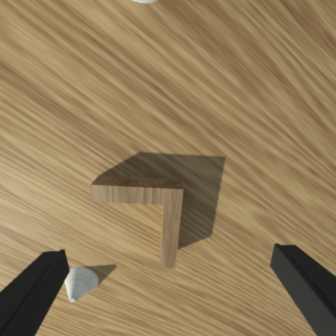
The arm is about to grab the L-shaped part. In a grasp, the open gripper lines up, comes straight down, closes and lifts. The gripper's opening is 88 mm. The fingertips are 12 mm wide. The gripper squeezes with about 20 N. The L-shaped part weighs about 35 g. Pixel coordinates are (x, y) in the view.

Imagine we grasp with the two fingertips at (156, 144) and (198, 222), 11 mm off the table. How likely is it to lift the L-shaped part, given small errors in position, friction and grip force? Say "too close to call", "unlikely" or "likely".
unlikely
